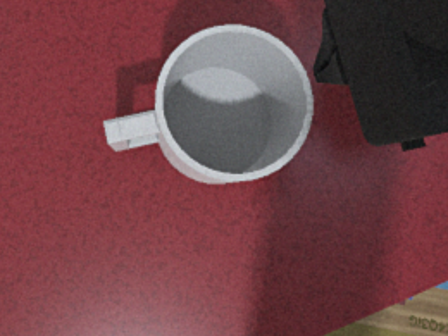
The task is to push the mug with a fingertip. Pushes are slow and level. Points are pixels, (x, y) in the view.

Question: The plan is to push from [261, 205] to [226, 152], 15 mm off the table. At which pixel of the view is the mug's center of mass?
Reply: [212, 116]

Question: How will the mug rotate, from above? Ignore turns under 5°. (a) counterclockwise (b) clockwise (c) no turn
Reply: c
